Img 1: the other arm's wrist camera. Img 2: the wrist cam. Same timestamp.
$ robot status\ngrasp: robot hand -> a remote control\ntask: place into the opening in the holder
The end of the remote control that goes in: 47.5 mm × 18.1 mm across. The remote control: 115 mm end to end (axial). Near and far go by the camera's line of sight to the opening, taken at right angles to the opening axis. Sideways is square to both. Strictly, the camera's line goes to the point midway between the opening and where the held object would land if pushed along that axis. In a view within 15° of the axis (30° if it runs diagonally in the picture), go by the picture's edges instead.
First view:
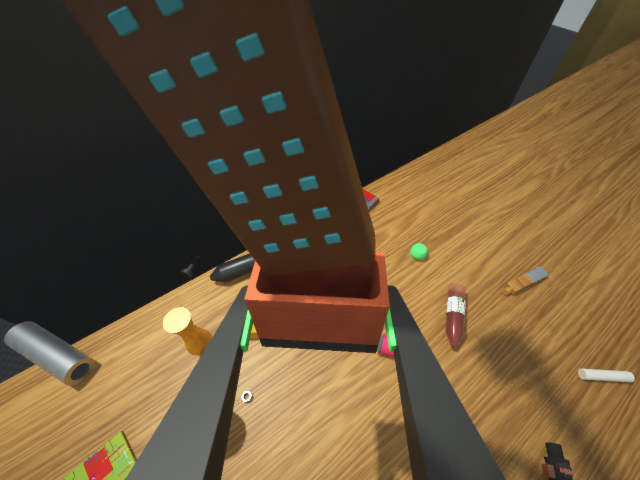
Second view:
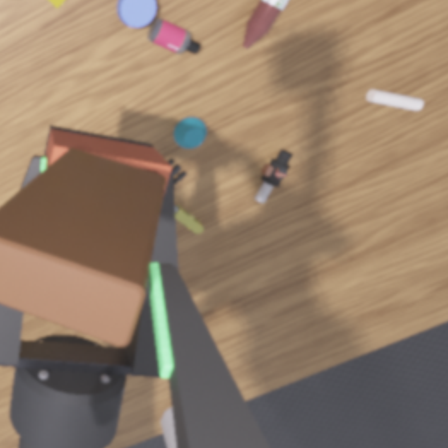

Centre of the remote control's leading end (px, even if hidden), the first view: (319, 254)
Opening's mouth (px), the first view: (318, 274)
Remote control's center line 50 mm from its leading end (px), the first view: (267, 149)
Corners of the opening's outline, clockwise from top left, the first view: (264, 252), (378, 257), (381, 299), (253, 293)
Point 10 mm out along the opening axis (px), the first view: (318, 259)
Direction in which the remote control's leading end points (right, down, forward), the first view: [0.31, 0.67, 0.68]
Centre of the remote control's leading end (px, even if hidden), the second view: (111, 179)
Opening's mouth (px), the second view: (107, 184)
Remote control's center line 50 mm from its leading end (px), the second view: (92, 211)
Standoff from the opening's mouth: 7 mm
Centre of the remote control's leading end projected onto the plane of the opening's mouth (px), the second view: (109, 174)
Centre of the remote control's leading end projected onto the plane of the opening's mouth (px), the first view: (319, 264)

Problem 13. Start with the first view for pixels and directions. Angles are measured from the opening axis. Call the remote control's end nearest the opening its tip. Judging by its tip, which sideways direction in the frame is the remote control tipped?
Right

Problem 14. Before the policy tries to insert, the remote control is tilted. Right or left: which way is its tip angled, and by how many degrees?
Right, 18 degrees

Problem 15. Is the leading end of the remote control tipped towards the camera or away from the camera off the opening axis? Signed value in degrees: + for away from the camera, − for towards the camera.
-3

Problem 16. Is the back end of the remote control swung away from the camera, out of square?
Yes

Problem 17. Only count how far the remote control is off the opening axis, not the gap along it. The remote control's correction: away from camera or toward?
Toward the camera.

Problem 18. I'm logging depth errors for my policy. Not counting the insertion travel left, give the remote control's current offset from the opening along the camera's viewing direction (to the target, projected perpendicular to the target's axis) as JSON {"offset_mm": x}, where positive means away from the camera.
{"offset_mm": 5}

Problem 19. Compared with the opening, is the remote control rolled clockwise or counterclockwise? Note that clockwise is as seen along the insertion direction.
Clockwise

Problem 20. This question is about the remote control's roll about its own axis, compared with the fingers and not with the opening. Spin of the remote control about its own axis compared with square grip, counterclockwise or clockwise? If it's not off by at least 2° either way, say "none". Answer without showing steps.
Clockwise

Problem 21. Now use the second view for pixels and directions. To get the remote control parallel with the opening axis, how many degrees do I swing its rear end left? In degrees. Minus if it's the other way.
-14

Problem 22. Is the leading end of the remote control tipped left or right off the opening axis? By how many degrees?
Right, 14°
